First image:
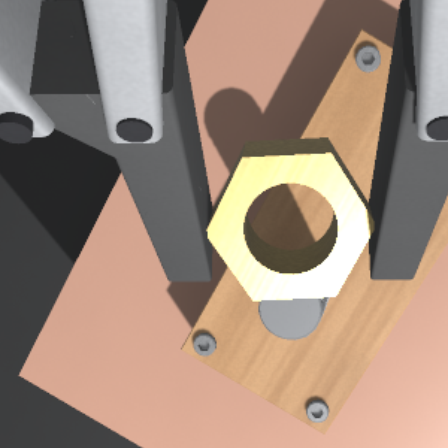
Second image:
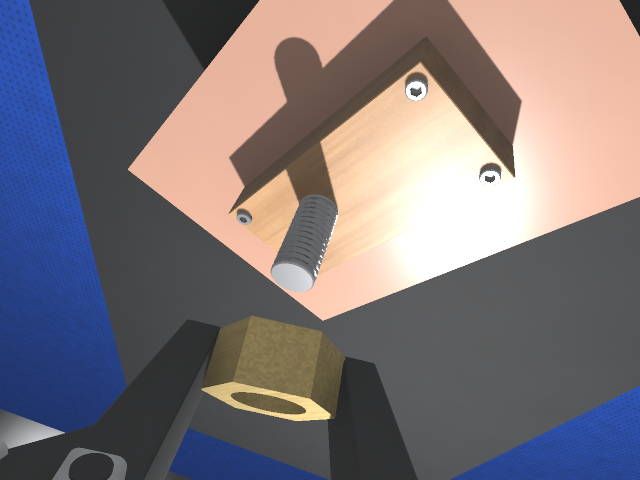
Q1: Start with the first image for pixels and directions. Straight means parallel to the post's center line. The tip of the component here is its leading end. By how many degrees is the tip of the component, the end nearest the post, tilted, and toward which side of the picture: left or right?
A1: 7° to the left

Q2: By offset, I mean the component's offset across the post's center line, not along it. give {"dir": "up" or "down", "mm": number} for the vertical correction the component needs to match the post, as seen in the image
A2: {"dir": "down", "mm": 27.9}

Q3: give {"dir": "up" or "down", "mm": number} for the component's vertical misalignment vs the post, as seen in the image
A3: {"dir": "up", "mm": 27.9}

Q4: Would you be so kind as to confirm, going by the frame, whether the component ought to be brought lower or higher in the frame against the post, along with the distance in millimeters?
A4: Lower, 27.9 mm

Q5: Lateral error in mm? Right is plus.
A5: 4.8 mm

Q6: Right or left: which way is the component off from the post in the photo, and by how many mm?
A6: Right, 4.8 mm

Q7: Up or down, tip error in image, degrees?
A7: Up 10°

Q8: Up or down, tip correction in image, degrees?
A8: Down 10°

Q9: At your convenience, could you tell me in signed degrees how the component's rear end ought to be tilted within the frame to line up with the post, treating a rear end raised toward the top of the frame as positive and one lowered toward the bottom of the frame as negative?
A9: +10°
